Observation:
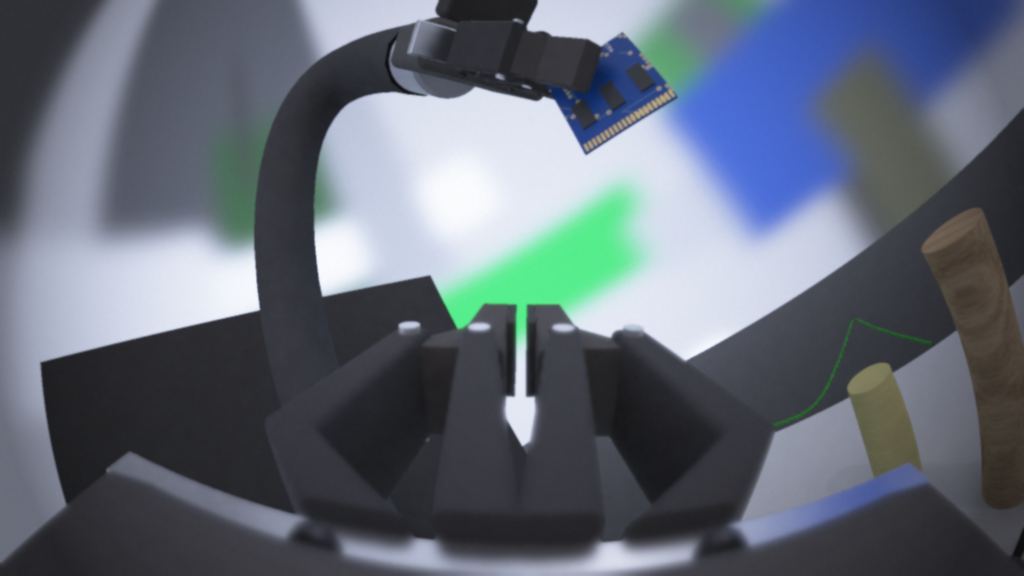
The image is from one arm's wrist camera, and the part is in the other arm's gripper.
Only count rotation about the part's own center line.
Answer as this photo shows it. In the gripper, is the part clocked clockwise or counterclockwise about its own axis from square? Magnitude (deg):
19° clockwise

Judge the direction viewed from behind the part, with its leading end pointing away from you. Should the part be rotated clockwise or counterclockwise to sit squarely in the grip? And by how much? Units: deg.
19° clockwise

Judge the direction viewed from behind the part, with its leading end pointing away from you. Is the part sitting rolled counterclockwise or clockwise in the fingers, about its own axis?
Counterclockwise
